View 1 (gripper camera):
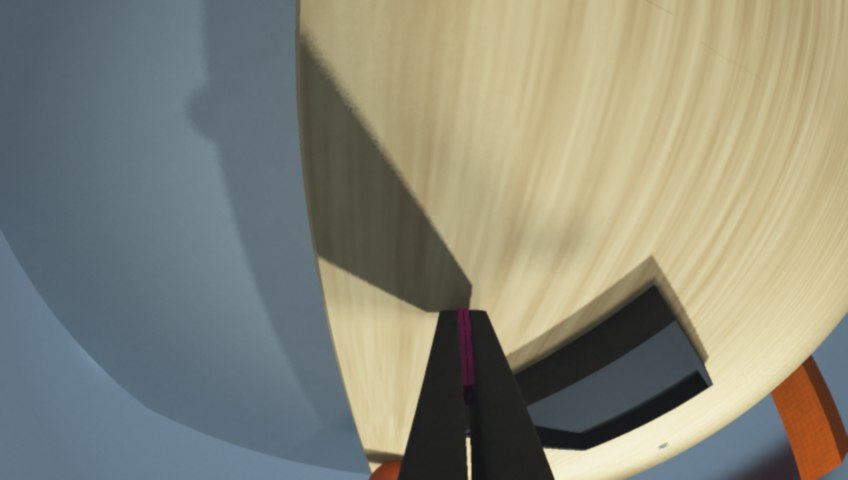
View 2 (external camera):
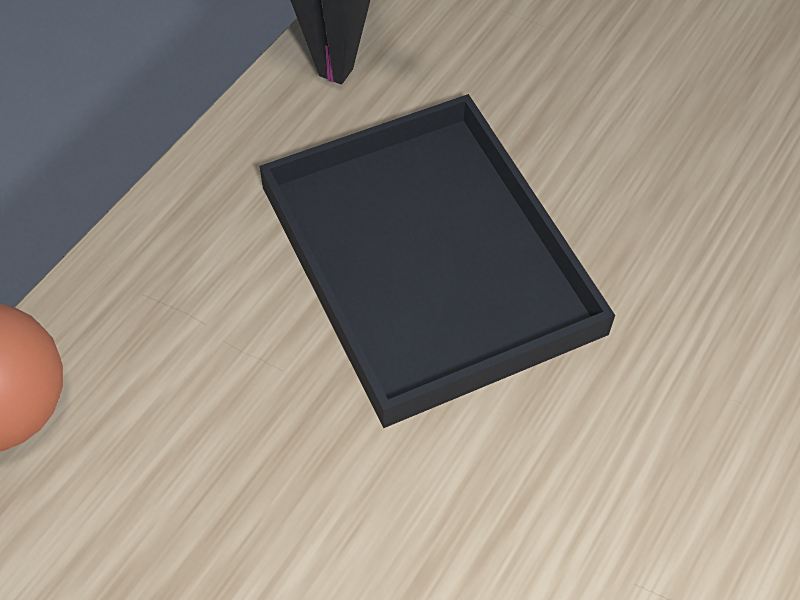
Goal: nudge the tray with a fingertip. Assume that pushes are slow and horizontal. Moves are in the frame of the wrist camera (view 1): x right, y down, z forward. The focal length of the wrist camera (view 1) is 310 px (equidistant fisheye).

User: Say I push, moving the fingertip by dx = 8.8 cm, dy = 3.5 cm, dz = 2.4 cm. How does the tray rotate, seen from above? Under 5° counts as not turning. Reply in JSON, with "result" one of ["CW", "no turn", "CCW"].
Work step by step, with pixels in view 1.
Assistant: The push goes from (461, 320) to (624, 364).
In view 1, it goes mostly right.
The center of mass is at (608, 396).
The push's line passes above the center of mass.
Pushing right, above the center of mass, turns it clockwise.
Answer: {"result": "CW"}

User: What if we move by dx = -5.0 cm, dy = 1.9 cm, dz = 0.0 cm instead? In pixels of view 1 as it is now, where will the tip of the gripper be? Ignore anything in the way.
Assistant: (317, 369)

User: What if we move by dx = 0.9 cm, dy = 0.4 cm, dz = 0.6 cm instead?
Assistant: (484, 325)
